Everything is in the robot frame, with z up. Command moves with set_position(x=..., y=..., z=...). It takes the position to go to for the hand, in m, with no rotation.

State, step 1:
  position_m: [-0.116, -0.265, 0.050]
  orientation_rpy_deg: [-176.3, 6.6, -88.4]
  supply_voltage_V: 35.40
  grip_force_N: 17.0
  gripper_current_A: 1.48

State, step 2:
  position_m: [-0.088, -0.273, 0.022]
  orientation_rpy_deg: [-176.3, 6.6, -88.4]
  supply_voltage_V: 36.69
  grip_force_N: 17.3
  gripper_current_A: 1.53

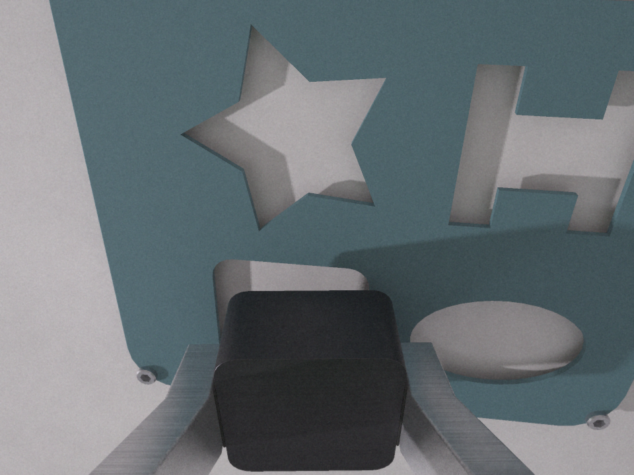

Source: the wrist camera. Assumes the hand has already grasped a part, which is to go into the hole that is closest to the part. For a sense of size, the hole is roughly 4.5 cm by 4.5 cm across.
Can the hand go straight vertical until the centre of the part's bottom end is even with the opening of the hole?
set_position(x=-0.088, y=-0.273, z=0.014)
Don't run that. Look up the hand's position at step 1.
[-0.116, -0.265, 0.050]
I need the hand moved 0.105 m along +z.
set_position(x=-0.088, y=-0.273, z=0.127)
